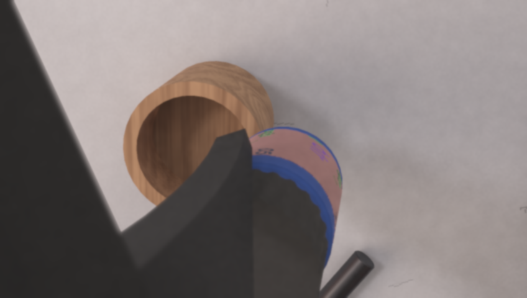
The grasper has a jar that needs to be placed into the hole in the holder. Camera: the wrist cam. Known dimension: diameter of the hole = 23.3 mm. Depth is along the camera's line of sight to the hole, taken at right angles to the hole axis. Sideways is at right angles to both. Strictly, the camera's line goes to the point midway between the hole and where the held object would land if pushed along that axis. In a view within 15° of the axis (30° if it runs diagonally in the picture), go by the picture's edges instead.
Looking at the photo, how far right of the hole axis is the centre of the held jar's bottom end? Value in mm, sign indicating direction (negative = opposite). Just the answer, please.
19

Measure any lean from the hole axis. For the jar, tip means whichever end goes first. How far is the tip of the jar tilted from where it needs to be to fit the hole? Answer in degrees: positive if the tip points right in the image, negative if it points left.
+6°

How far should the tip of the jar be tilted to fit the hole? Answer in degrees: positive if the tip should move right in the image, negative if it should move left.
-6°

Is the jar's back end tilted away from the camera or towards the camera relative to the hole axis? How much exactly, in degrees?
towards, 1 deg
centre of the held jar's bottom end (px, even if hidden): [286, 179]
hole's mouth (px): [193, 152]
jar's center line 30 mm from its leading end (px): [258, 234]
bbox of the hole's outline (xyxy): [136, 95, 250, 206]
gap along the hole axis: 3 mm
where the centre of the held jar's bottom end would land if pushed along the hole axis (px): [287, 174]
